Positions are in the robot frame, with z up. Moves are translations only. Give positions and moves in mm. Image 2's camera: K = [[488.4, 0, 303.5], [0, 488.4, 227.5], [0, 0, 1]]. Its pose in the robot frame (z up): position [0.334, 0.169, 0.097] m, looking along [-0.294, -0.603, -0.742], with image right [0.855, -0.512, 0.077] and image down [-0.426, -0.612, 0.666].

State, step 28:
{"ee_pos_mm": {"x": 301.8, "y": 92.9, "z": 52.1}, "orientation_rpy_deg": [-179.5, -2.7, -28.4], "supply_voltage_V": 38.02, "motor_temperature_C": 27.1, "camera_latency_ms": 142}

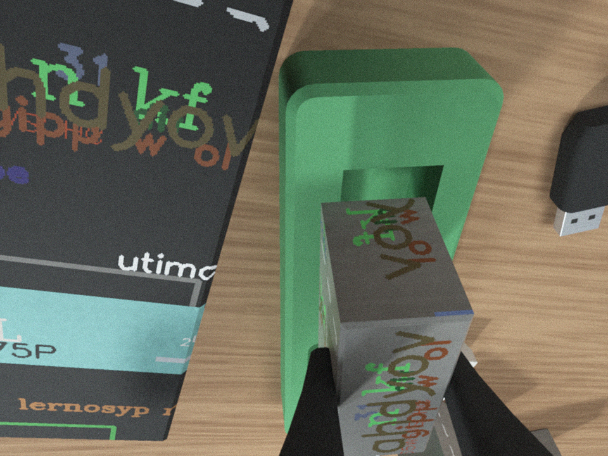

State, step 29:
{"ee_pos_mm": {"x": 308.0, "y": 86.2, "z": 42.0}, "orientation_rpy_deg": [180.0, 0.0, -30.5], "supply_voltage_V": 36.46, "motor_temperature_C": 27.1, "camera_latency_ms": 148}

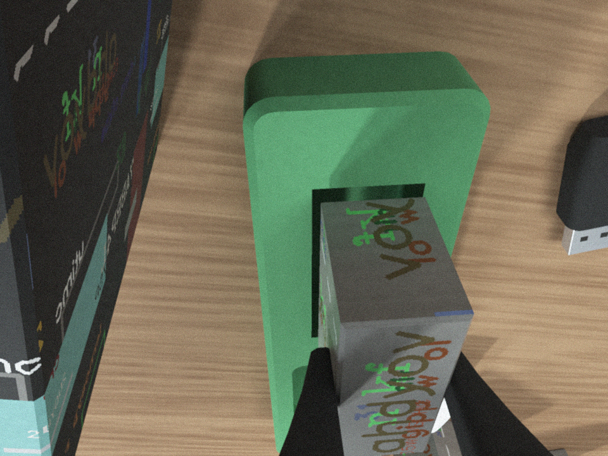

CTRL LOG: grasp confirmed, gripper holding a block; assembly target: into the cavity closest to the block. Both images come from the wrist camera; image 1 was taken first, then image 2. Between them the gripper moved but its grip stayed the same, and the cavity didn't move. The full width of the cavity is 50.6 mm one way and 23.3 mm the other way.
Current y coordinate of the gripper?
86.2
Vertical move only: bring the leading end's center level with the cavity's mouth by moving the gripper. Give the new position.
{"x": 308.0, "y": 86.2, "z": 39.5}
